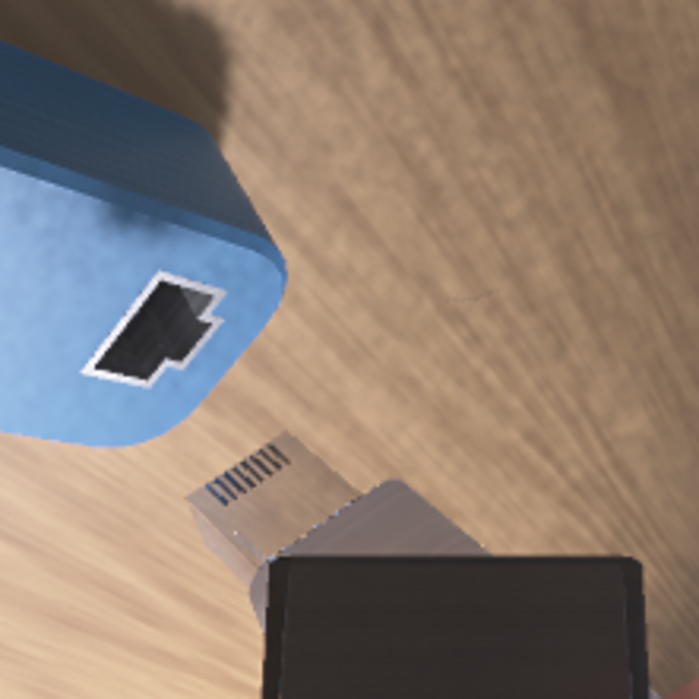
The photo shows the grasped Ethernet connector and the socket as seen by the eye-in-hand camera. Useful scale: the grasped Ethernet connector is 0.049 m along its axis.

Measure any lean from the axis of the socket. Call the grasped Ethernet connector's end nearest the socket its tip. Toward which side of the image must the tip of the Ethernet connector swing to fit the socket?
Right
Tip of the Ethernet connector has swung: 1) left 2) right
1
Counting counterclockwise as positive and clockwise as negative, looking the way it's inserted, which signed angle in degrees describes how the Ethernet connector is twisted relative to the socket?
-42.4°
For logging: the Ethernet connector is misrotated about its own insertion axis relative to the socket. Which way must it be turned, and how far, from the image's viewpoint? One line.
counterclockwise 42.4 degrees
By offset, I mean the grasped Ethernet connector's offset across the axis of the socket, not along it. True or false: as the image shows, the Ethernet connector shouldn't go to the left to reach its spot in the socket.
False
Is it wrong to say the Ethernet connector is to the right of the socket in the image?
No
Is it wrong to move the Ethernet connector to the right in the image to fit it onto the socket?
Yes
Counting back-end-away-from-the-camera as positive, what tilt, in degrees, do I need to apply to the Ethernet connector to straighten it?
13.9 degrees
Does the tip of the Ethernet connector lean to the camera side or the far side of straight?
It leans to the far side, by 13.9°.
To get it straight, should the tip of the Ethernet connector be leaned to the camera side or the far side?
Lean it 13.9° to the camera side.
